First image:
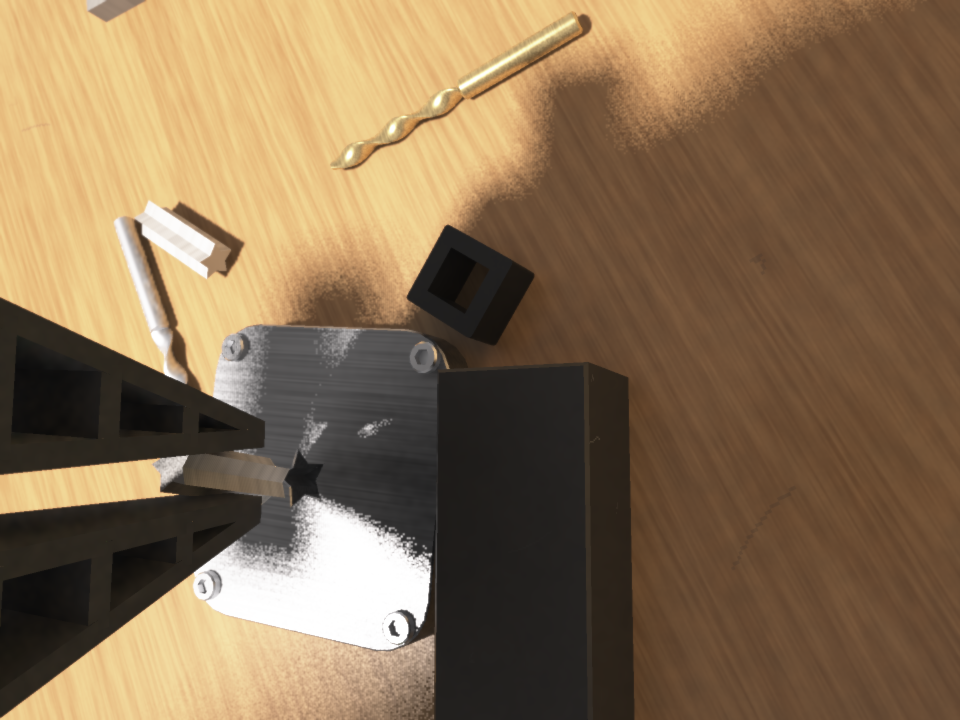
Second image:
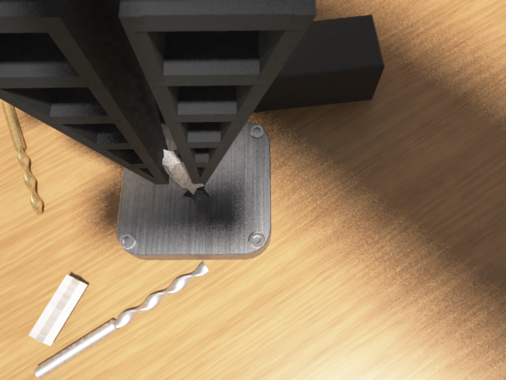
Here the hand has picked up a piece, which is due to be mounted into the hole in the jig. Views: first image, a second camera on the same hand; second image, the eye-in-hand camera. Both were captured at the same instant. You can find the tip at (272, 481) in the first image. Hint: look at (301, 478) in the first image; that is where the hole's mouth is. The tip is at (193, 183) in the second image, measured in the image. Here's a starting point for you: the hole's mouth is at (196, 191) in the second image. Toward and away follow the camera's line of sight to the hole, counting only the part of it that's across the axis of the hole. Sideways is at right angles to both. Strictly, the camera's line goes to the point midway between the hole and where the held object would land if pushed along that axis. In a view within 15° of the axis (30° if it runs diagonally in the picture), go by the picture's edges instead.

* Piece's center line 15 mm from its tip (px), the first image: (215, 472)
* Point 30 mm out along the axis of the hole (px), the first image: (192, 481)
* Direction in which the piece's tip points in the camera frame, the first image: [0.45, 0.23, 0.87]
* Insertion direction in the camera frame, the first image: [0.42, 0.11, 0.90]
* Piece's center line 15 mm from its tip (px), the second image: (180, 169)
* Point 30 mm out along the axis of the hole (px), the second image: (180, 159)
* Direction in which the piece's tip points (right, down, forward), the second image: [0.17, 0.30, 0.94]
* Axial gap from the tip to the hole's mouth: 0.90 cm
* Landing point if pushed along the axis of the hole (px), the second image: (197, 191)
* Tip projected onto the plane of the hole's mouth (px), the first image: (300, 480)
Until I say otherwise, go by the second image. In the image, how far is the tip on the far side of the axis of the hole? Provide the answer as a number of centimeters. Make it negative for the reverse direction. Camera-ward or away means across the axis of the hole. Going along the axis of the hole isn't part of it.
-0.04
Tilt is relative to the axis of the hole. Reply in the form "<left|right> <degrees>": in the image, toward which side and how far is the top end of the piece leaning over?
left 7
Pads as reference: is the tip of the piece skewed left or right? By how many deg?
11 deg right
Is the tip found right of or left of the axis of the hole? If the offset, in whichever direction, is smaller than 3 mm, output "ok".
ok
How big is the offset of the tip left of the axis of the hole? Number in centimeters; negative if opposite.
-0.04
